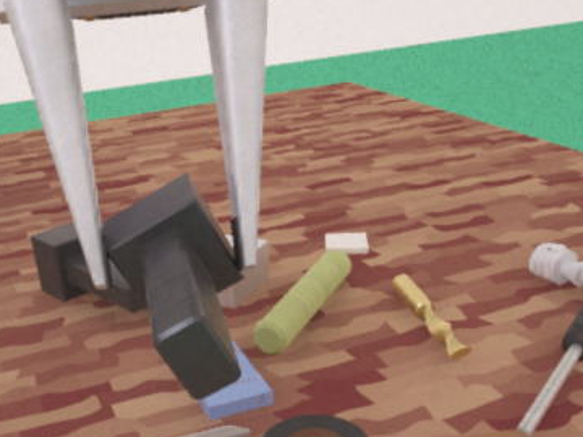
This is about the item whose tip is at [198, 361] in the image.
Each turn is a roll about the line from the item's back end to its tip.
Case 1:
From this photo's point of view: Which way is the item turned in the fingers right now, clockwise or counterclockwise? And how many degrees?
counterclockwise, 25 degrees
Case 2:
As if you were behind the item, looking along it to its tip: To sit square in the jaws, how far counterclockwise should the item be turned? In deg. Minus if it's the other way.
25
